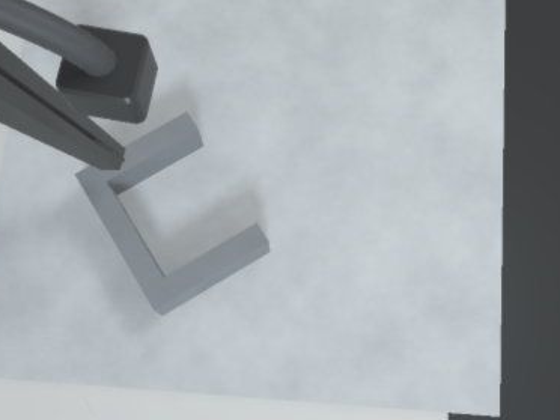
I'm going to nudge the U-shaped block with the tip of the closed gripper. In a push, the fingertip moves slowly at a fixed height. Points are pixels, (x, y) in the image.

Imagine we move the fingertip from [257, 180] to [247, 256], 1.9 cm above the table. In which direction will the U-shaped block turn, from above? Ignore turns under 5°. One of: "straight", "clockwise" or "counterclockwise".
clockwise
